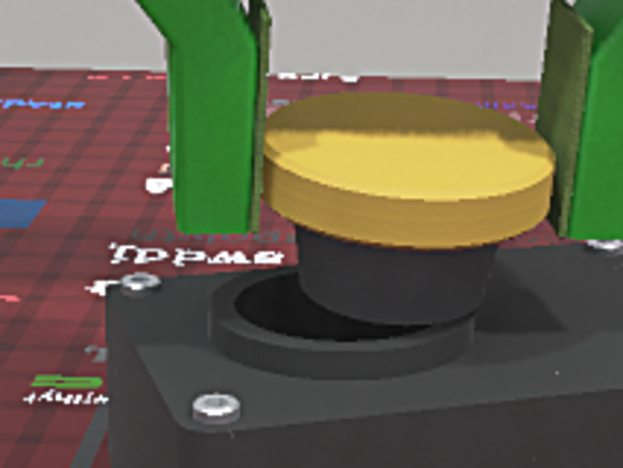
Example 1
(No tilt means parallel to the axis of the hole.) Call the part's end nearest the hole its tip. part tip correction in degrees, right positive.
3.6
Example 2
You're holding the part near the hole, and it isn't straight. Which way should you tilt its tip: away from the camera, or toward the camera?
toward
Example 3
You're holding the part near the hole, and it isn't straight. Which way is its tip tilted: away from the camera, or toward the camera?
away
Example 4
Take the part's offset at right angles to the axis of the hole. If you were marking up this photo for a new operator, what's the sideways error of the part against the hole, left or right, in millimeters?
Right, 7 mm
